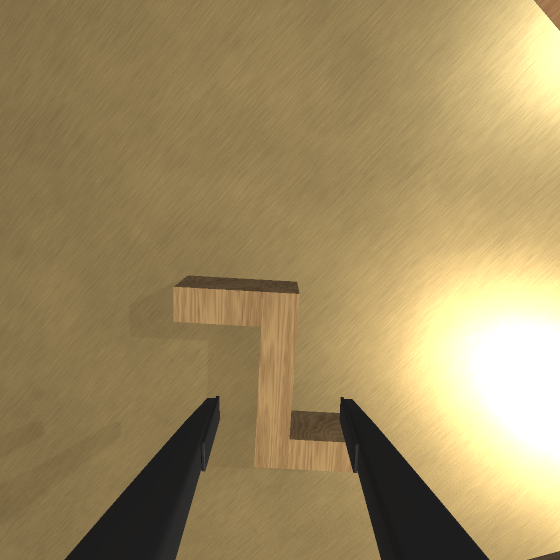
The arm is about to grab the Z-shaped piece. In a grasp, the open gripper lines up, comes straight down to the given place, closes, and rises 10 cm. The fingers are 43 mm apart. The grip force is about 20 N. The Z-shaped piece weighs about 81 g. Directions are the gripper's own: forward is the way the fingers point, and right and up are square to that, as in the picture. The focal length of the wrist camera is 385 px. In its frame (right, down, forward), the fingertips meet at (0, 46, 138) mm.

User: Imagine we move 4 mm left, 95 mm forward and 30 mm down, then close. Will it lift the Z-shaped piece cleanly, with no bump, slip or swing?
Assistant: Yes.

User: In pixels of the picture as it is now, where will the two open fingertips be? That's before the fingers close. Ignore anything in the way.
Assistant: (237, 370) and (307, 371)

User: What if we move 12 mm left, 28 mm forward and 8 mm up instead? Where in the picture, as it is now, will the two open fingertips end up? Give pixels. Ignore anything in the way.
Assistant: (201, 355) and (302, 356)

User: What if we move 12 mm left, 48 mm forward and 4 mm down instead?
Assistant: (210, 362) and (299, 363)

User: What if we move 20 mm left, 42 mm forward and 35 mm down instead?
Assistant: (193, 427) and (282, 428)

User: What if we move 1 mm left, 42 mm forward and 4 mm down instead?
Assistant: (231, 367) and (324, 368)
